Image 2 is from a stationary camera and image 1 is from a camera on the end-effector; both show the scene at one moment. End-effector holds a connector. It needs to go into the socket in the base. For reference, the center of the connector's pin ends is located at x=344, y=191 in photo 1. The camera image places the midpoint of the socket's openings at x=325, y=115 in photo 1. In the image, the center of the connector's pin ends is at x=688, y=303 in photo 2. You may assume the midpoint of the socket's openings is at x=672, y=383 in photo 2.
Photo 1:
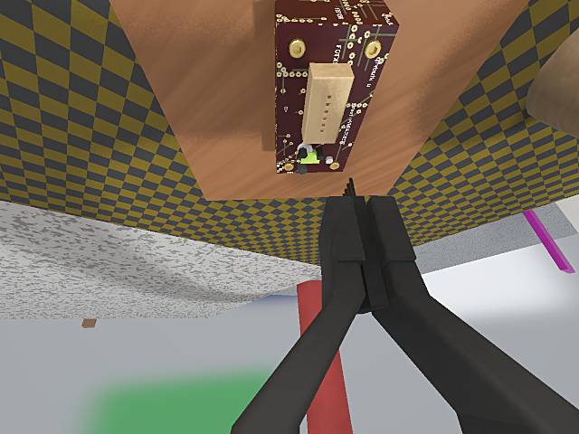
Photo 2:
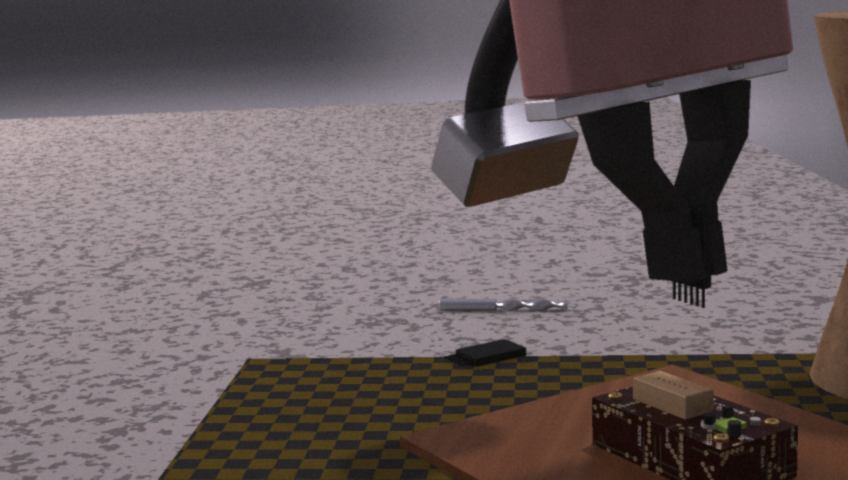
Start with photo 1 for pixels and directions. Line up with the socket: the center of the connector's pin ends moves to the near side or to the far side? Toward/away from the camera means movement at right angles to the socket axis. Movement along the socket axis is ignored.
Near side
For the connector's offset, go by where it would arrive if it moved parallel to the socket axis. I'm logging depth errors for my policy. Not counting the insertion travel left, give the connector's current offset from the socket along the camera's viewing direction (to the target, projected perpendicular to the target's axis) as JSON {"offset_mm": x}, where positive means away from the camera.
{"offset_mm": 5.3}
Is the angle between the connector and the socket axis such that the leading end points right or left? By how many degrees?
Right, 2°
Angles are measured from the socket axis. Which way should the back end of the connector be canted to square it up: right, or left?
It should be canted right.
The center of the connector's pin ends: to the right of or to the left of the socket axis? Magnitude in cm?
Right, 0.05 cm
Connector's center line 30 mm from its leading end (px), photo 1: x=365, y=302
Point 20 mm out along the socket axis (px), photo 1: x=336, y=162
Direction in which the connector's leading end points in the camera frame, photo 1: [-0.03, -0.88, 0.47]
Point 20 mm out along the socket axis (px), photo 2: x=672, y=323
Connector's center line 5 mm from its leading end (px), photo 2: x=688, y=288
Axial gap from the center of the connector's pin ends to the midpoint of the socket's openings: 2.71 cm
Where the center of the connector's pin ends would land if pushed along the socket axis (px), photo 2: x=688, y=385
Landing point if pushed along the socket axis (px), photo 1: x=329, y=127
